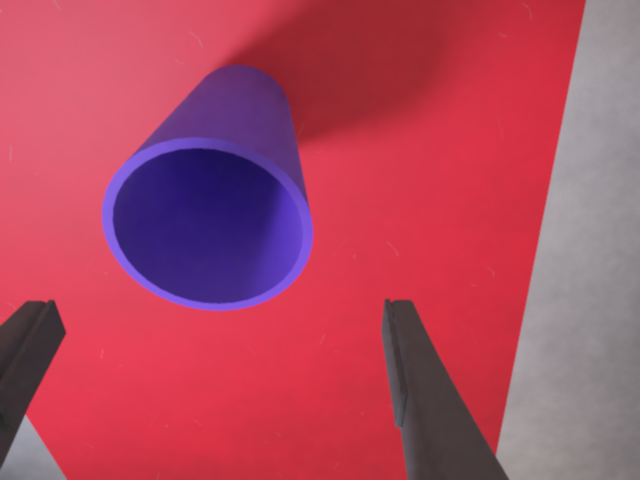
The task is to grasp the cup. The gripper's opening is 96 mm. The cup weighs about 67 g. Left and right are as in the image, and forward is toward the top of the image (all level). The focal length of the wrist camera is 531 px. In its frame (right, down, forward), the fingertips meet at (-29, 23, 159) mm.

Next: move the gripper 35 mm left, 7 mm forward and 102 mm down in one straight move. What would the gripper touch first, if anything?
The cup

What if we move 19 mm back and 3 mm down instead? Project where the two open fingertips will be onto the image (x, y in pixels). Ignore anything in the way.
(81, 354) and (377, 352)

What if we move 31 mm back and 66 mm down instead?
(139, 263) and (360, 263)

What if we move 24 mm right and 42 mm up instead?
(95, 438) and (501, 435)

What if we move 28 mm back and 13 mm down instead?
(97, 349) and (372, 348)
